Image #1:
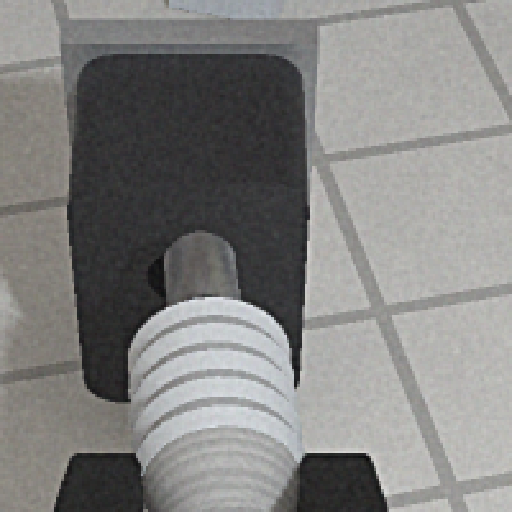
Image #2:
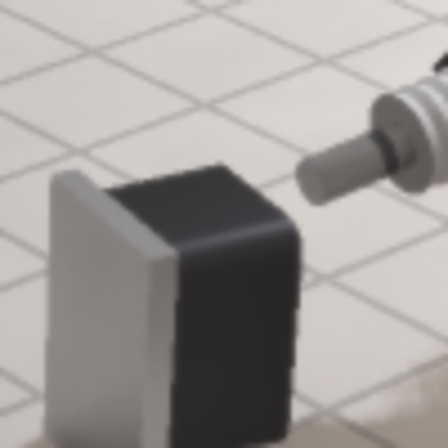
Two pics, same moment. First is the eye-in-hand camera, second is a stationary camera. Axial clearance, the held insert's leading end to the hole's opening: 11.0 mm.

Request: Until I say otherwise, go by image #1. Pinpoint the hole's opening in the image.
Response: x=184, y=277
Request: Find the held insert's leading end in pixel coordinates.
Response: x=199, y=259
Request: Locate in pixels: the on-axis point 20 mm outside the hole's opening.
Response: x=181, y=396
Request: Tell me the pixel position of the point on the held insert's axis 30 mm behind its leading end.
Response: x=216, y=434
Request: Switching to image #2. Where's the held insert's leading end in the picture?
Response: x=309, y=183
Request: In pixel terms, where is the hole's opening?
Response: x=252, y=280
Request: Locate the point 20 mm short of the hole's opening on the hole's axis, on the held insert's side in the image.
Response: x=356, y=256
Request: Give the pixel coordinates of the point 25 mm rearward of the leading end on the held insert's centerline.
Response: x=433, y=131
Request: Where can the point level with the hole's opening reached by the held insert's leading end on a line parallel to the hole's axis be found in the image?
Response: x=251, y=196
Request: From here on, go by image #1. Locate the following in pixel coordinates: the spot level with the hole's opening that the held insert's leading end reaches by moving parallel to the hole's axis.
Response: x=200, y=194
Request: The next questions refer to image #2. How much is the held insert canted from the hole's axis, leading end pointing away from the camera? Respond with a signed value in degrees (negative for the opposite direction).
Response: 1
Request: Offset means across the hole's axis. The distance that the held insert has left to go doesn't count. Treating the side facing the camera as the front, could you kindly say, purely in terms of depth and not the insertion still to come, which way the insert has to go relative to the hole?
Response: Toward the back
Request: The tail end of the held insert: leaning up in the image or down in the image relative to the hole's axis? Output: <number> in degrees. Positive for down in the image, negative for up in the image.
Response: -9
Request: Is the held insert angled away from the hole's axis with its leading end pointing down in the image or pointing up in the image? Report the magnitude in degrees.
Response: down, 9°
